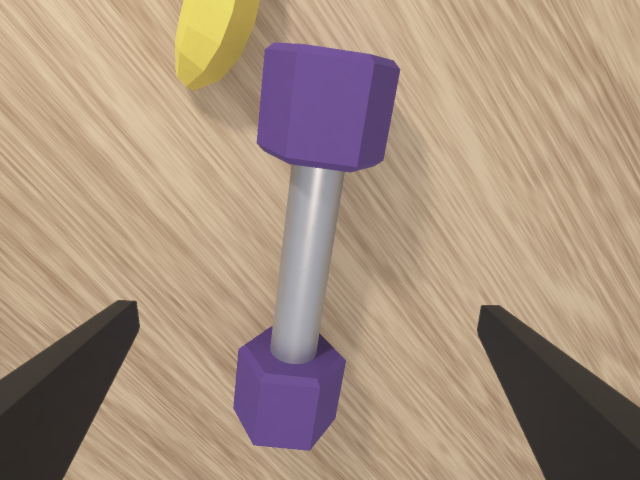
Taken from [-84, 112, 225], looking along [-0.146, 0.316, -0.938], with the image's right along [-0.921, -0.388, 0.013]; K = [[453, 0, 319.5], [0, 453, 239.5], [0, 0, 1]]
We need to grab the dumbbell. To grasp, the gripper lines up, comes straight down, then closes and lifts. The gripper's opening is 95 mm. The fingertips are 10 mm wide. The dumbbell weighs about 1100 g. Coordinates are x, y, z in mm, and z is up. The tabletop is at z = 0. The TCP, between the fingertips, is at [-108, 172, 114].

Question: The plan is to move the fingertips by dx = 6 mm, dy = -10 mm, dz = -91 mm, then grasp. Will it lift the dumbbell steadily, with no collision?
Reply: No.

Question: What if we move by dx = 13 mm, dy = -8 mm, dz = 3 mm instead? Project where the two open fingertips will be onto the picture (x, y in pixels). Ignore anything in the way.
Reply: [91, 277] and [454, 283]

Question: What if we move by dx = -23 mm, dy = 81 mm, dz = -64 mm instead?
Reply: [189, 401] and [389, 403]

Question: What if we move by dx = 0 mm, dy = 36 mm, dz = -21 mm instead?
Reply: [133, 368] and [407, 370]

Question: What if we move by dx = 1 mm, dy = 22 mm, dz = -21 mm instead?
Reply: [142, 334] and [423, 337]
